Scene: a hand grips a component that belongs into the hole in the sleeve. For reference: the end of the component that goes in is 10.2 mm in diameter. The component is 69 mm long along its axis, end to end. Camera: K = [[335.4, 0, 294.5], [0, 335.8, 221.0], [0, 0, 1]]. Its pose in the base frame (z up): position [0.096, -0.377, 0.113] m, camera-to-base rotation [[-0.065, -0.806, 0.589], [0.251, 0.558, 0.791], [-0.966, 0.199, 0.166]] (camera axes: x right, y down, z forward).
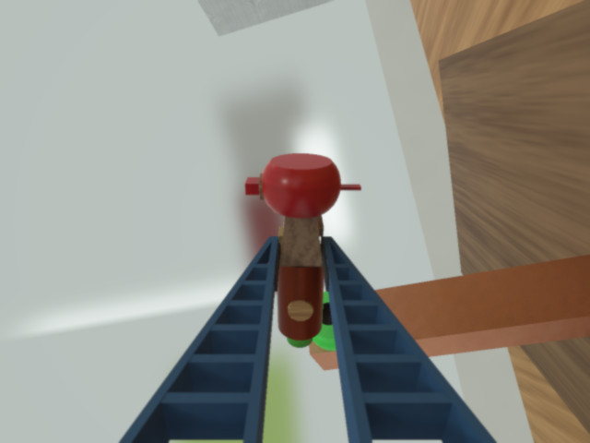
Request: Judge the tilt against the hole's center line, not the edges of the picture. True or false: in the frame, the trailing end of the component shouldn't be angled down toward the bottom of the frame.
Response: False
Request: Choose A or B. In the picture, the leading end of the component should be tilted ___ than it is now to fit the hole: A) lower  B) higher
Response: B
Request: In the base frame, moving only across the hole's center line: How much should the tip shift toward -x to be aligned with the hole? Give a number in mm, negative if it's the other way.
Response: -15.6
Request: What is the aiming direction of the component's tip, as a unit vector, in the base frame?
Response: [-0.48, 0.84, 0.25]
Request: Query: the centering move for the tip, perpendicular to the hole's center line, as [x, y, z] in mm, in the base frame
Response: [15.6, 0.0, -9.7]
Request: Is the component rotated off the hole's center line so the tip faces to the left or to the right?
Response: left
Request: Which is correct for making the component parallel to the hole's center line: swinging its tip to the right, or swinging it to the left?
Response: right
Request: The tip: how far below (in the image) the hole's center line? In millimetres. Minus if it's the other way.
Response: 16.2
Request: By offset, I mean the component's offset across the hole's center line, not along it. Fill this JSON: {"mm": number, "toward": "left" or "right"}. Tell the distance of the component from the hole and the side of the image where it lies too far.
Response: {"mm": 8.6, "toward": "left"}
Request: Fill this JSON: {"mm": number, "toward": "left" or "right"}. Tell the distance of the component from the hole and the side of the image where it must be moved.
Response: {"mm": 8.6, "toward": "right"}
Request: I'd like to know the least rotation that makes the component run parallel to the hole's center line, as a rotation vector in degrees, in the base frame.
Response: [-15, 0, -29]
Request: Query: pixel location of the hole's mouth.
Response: (329, 313)
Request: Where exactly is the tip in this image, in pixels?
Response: (299, 338)
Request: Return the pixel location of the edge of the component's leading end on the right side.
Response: (312, 339)
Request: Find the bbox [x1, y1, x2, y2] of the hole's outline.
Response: [317, 302, 340, 325]
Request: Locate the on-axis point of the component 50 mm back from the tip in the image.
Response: (300, 219)
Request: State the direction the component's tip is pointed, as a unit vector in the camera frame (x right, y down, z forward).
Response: [0.00, 0.90, 0.43]
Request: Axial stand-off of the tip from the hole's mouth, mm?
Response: 21.0 mm
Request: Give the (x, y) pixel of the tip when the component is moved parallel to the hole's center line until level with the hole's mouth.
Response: (311, 352)
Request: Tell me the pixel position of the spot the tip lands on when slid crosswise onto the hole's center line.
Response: (320, 295)
